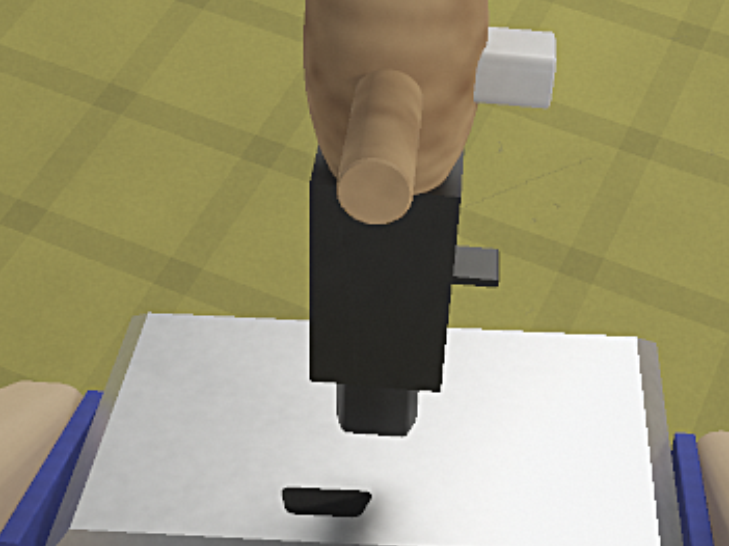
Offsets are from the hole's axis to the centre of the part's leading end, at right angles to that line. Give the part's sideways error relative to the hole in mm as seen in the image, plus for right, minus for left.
+3.0 mm
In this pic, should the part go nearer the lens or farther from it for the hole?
Nearer
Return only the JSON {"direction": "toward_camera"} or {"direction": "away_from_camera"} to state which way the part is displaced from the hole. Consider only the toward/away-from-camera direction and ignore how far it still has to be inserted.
{"direction": "away_from_camera"}
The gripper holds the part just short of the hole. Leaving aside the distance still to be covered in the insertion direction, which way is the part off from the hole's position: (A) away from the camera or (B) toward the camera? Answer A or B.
A
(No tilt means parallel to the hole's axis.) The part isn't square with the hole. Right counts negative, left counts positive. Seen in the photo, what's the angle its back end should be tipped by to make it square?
3°
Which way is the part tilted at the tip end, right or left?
Left
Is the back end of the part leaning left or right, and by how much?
Right, 3°
